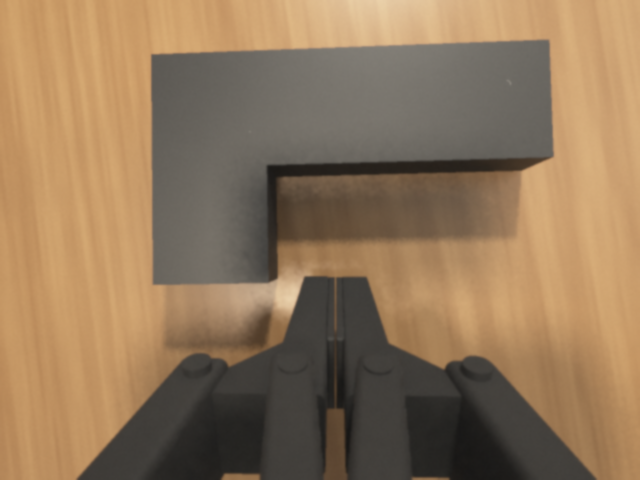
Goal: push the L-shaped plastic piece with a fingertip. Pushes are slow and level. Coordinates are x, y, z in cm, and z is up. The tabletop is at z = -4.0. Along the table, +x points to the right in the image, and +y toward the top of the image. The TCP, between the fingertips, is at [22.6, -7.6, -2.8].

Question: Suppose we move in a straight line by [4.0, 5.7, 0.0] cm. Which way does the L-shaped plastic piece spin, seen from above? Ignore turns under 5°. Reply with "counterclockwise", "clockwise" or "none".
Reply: counterclockwise

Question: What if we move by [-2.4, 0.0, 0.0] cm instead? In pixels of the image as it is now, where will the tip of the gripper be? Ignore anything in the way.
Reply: [239, 305]

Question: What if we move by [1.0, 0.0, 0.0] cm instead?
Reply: [377, 306]
